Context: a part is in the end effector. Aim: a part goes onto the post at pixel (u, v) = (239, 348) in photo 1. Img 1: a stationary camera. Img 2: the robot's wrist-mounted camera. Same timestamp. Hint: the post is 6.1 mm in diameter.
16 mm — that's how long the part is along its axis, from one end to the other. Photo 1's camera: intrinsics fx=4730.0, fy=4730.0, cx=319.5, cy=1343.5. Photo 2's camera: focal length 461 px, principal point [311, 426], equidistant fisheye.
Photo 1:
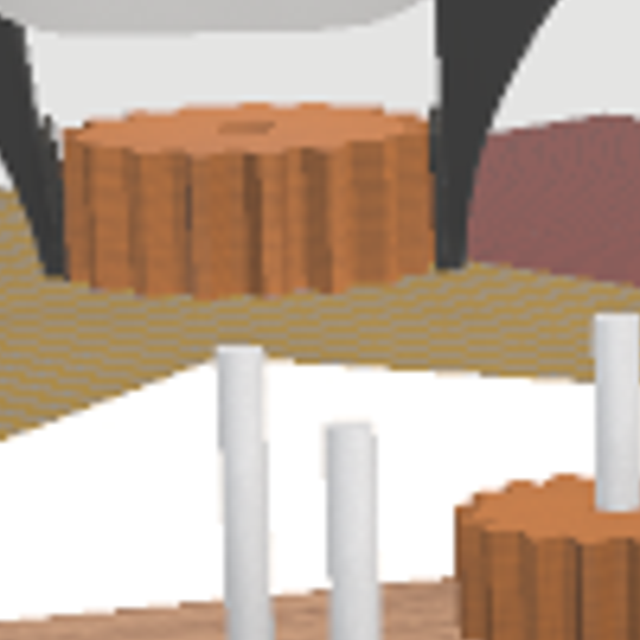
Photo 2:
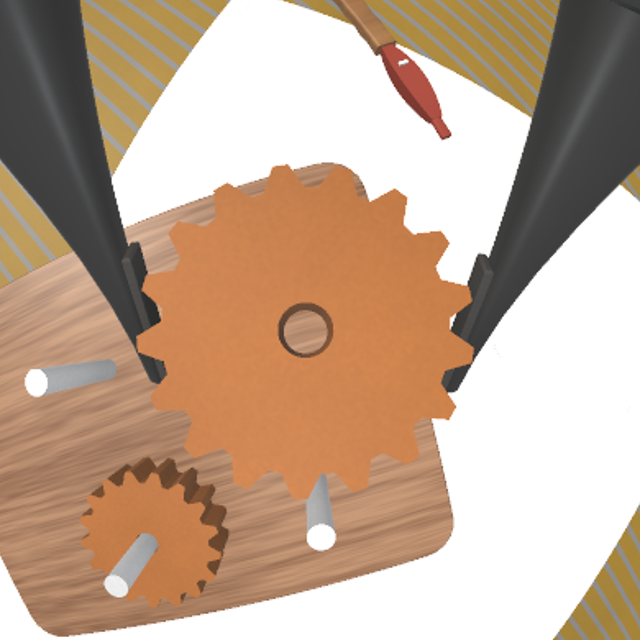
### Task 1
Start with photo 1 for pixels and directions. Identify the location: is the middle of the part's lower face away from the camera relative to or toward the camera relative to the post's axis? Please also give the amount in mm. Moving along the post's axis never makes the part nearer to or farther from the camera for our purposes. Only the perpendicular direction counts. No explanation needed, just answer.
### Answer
Toward, 42.2 mm

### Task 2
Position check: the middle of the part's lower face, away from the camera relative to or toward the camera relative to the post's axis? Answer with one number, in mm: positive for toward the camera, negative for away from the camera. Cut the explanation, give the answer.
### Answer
42.2

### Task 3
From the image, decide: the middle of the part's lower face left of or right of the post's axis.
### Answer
Right

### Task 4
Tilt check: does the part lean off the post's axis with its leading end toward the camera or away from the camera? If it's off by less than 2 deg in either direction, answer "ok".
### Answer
ok

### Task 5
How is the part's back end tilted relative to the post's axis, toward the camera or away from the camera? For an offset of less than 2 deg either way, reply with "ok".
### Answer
ok

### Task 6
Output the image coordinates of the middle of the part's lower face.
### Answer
[250, 267]

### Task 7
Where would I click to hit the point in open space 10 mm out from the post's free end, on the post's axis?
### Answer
[236, 268]

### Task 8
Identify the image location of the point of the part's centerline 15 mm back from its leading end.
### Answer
[245, 135]

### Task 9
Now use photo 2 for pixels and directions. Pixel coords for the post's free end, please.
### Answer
[321, 537]

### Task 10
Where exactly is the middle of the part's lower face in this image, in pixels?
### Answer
[305, 331]

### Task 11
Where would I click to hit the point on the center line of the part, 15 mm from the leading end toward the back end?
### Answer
[305, 330]

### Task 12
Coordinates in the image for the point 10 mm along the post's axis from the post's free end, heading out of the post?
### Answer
[323, 559]

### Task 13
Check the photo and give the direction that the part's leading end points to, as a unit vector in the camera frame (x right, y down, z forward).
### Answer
[-0.01, -0.19, 0.98]

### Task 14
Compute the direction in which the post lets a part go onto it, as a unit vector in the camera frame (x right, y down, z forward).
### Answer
[-0.02, -0.19, 0.98]

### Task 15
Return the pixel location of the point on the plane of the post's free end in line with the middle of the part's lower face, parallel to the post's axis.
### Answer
[305, 333]

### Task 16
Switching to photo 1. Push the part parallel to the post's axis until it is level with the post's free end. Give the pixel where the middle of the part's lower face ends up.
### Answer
[256, 416]

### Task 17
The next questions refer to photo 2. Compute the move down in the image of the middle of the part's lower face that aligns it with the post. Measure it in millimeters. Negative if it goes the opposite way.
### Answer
42.1

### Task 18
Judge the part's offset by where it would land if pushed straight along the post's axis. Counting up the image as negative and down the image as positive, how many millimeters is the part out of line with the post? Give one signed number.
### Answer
-42.1 mm
